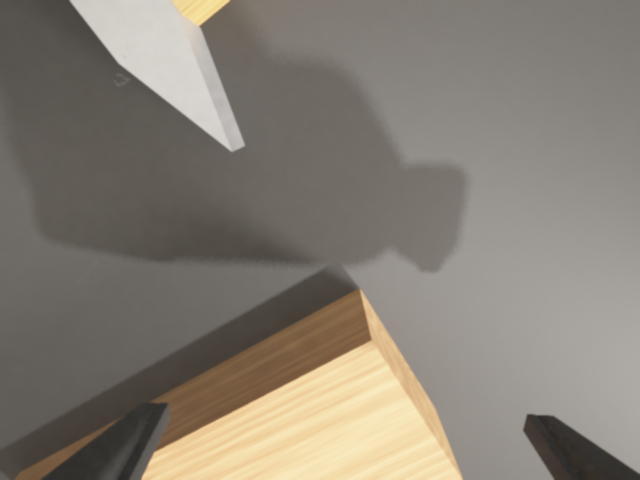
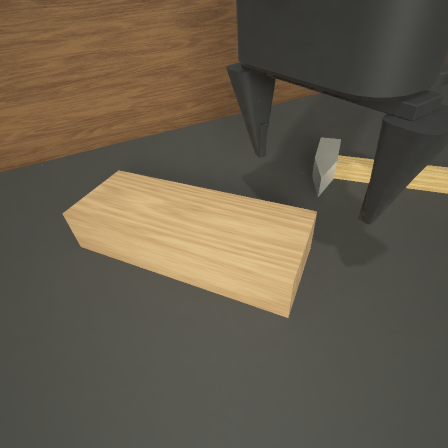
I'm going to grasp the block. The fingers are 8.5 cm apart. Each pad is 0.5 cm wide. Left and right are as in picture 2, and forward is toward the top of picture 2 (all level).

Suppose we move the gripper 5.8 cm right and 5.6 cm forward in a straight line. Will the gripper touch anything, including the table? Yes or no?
No
